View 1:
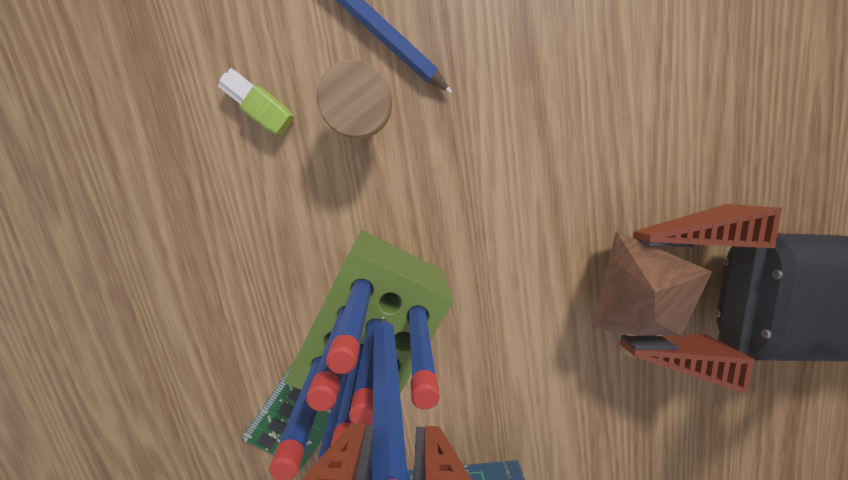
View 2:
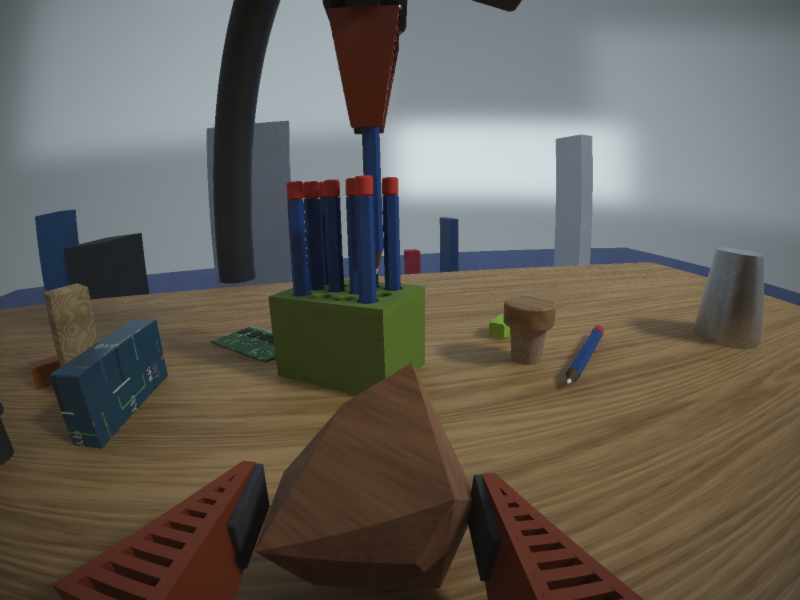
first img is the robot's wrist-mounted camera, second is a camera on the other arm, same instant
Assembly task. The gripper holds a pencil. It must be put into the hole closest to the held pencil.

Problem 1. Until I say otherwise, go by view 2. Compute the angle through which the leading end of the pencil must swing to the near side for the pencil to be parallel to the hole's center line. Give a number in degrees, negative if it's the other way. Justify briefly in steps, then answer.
If it were straight, the pencil would be seen about 79° from end-on
It's seen about 75° from end-on
Its rear end leans 79 - 75 = 4° to the near side, so its leading end points to the far side
Answer: 4

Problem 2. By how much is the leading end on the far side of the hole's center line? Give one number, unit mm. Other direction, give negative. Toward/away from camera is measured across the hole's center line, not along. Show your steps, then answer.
View 2: leading end at (376, 273), hole at (381, 294)
View 1: leading end at (383, 318), hole at (390, 303)
Let g be the gap along the axis, d the offset away from view 2's camera, and s the offset to the right in view 2
s ≈ -2.5 mm
In view 2 it looks 12.1 mm out along the axis: 0.97 g + 0.24 d = 12.1
In view 1 it looks -2.6 mm across the axis (right is positive): -0.99 d - 0.1 s = -2.6
Solving: g = 11.8 mm, d = 2.9 mm
Answer: 2.9

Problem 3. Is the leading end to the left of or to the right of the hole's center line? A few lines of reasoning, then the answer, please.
Leading end at (376, 273), hole at (381, 294)
Gap along the axis ≈ 11.8 mm
Pushed straight in, it lands at (376, 293)
Its miss has a component of 4.2 px left
Scale that way ≈ 1.7 px/mm
Offset = 4.2 / 1.7 = 2.5 mm
Answer: Left

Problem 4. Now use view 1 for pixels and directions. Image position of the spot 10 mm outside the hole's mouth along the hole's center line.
(389, 311)

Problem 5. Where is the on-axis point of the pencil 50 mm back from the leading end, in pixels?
(386, 377)

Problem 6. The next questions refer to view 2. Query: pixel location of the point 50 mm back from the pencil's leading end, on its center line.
(372, 187)

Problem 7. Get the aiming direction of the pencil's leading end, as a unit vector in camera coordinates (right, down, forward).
[0.03, 0.95, 0.32]

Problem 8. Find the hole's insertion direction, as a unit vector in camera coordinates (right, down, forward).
[0.02, 0.97, 0.26]

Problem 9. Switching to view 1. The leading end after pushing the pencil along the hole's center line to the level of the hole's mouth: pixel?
(384, 308)

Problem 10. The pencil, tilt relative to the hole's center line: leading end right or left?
Left

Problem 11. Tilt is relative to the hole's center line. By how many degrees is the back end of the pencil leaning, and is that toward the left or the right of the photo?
4°, toward the right.
